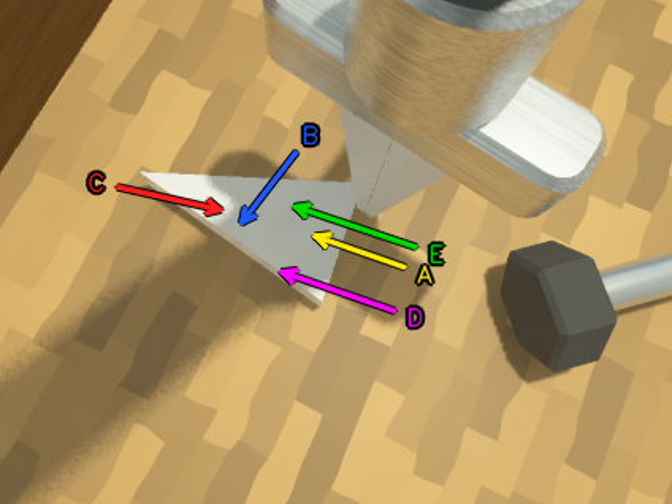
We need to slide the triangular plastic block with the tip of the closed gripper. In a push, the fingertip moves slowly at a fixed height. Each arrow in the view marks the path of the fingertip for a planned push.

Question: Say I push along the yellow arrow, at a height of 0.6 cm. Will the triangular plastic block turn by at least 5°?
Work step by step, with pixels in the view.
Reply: The push goes from (404, 267) to (315, 236).
In the view, it goes mostly left.
The center of mass is at (274, 222).
The push's line passes through the center of mass.
Pushing left, through the center of mass, slides it with almost no turn.
Answer: No
